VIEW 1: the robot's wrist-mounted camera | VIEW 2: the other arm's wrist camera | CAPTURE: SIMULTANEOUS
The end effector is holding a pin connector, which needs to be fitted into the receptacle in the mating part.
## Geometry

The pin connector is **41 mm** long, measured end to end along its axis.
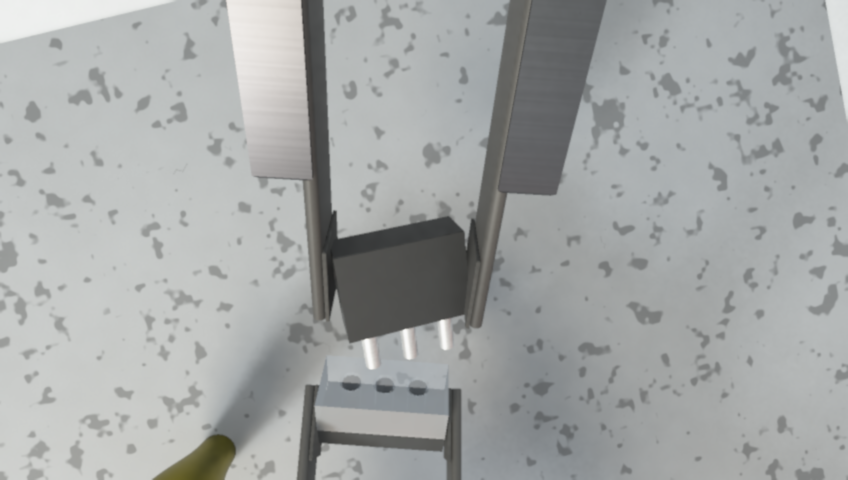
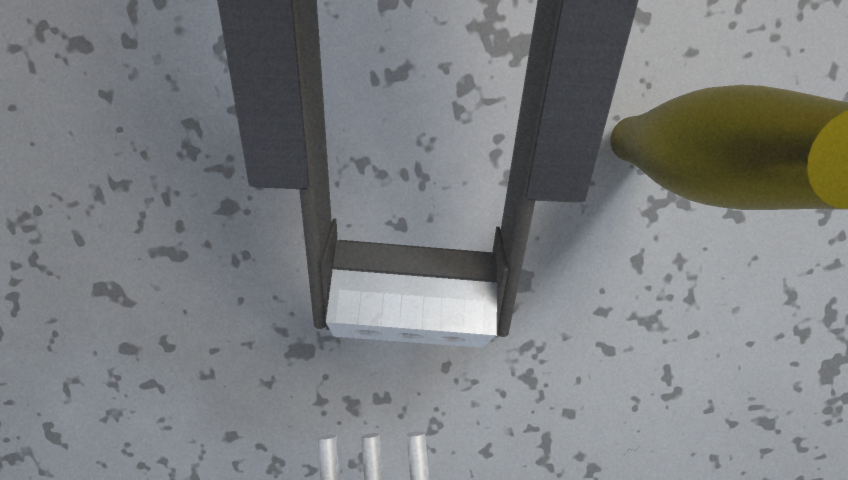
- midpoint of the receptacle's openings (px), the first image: (384, 384)
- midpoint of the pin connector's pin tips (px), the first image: (411, 354)
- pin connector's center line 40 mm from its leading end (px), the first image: (395, 239)
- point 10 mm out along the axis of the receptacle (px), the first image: (385, 366)
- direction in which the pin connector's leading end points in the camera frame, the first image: [0.10, 0.91, 0.41]
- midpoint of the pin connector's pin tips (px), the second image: (370, 435)
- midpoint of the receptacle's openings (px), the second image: (409, 335)
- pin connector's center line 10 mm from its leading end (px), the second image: (373, 476)
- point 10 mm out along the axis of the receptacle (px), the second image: (407, 371)
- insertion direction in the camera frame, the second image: [0.06, -0.93, 0.35]
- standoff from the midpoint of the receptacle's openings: 0.0275 m
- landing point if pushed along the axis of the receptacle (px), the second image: (380, 328)
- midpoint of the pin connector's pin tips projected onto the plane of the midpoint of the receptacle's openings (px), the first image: (406, 406)
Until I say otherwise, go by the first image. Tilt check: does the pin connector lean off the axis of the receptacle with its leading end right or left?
right
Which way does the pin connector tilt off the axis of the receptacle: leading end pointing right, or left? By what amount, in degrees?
right, 10°
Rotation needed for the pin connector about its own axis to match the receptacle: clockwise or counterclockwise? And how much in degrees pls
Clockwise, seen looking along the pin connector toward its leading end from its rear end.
clockwise, 19°
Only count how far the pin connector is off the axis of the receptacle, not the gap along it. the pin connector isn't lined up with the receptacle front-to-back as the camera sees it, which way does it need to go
back, away from the camera
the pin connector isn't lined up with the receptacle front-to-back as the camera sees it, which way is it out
forward, toward the camera
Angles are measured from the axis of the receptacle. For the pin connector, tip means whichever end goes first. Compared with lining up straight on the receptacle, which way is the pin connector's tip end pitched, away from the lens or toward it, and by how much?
Toward the lens, 13°
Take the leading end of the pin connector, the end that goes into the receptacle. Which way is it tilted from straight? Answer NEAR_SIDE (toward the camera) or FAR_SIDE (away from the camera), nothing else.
NEAR_SIDE
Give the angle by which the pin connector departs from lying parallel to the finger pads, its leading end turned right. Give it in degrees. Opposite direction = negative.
10
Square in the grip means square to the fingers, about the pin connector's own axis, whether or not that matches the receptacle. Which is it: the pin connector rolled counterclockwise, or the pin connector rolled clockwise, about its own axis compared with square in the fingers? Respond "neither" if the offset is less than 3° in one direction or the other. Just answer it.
counterclockwise
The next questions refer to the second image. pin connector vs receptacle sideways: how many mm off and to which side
8.4 mm, left
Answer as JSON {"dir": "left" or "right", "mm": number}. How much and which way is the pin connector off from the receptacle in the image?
{"dir": "left", "mm": 8.4}
